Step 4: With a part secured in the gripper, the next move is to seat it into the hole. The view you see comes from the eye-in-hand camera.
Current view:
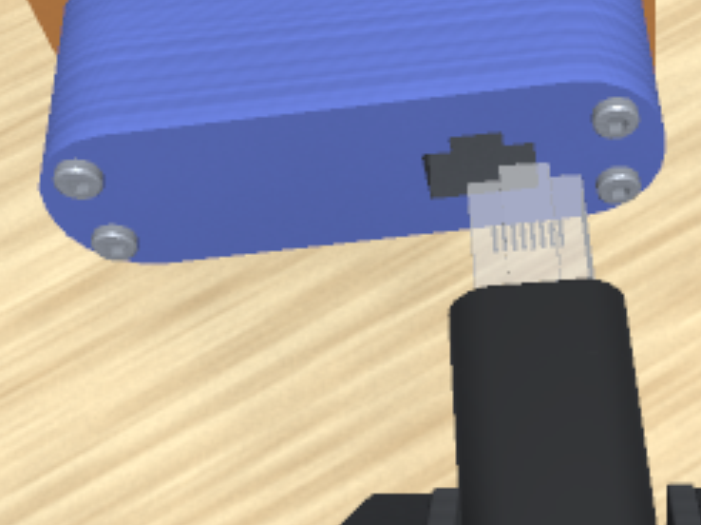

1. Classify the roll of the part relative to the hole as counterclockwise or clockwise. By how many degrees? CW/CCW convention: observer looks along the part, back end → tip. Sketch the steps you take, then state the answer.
Across its tip, its midline runs from (469, 202) to (581, 194)
Matched to the hole, that would run from (469, 204) to (581, 192)
So it's rolled about 3° clockwise
Answer: clockwise, 3°
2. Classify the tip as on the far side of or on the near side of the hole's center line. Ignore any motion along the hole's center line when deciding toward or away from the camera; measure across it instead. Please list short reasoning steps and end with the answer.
Tip at (525, 198), hole at (481, 171)
Gap along the axis ≈ 10.0 mm
Pushed straight in, it lands at (518, 126)
Its miss has a component of 41.7 px to the near side
Scale that way ≈ 6.32 px/mm
Offset = 41.7 / 6.32 = 6.6 mm
Answer: near side
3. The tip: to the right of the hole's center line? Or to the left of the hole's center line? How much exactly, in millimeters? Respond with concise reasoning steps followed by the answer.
Tip at (525, 198), hole at (481, 171)
Gap along the axis ≈ 10.0 mm
Pushed straight in, it lands at (518, 126)
Its miss has a component of 40.4 px right
Scale that way ≈ 9.15 px/mm
Offset = 40.4 / 9.15 = 4.4 mm
Answer: right, 4.4 mm
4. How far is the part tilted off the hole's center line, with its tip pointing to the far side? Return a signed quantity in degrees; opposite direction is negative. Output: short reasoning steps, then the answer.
Tip at (525, 198)
30 mm back along its center line: (550, 450)
If it were straight, that would be at (550, 450)
The difference has a component of 0.0 px to the far side
At about 5.38 px/mm, that's 0.0 / 5.38 = 0.0 mm
Its back end leans asin(0.0 / 30) = 0° that way
Answer: 0
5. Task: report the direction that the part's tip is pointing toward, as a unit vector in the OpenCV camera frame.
[-0.09, -0.85, 0.51]
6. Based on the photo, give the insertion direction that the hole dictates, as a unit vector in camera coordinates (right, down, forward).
[-0.09, -0.85, 0.51]
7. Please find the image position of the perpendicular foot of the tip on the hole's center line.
(487, 242)
